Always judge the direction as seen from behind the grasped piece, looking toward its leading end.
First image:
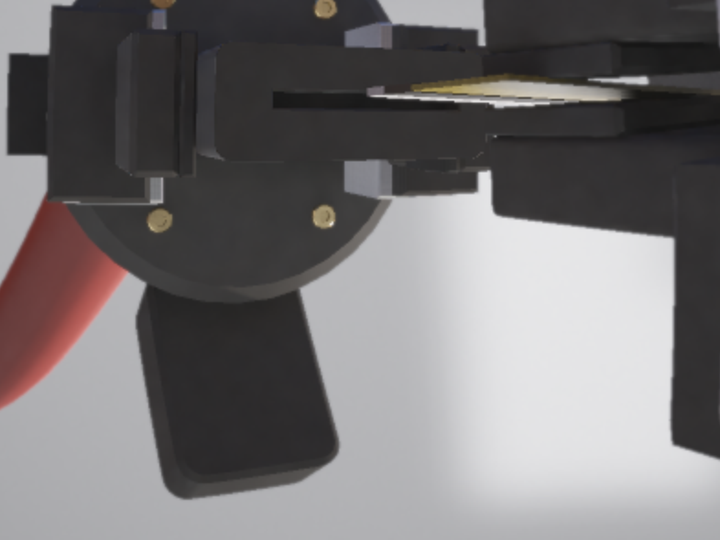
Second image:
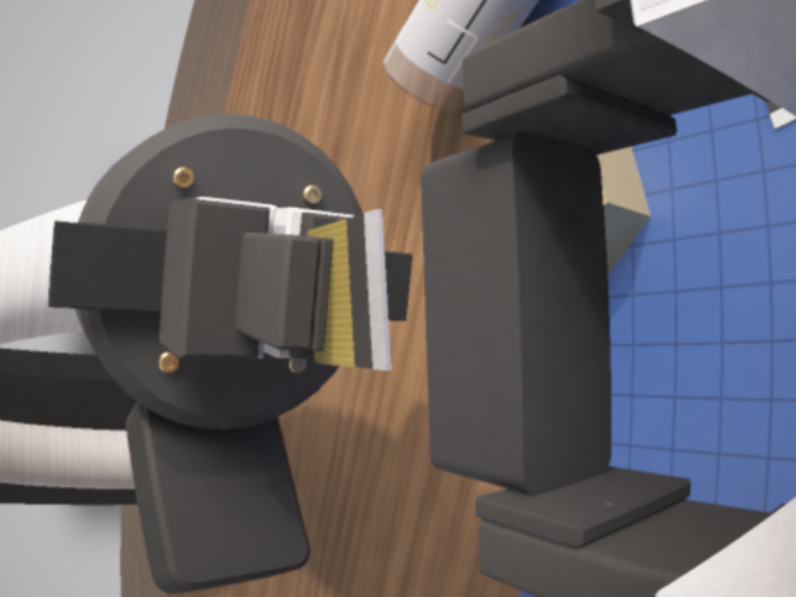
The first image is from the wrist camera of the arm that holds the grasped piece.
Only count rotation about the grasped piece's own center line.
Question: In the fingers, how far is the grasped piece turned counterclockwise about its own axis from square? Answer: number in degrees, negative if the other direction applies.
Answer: -5

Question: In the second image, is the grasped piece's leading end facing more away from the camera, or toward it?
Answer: toward
